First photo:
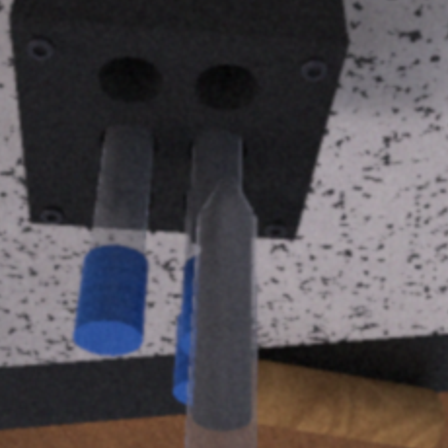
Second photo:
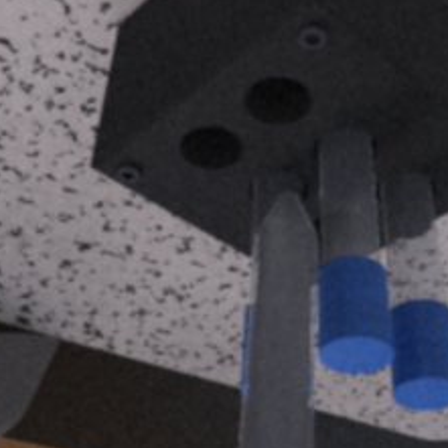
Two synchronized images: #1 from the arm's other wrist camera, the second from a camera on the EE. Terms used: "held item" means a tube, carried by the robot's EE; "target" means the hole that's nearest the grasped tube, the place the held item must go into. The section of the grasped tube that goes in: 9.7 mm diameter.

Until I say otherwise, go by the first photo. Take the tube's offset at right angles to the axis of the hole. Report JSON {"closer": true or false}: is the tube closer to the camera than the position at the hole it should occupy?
{"closer": false}
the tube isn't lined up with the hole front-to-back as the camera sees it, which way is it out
back, away from the camera
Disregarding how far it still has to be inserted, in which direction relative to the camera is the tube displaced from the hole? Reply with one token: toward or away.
away
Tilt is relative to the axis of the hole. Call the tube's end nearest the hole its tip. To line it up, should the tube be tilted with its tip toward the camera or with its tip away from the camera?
Tilt it 2° with its tip toward the camera.
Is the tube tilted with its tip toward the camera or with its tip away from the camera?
It's tilted 2° with its tip away from the camera.
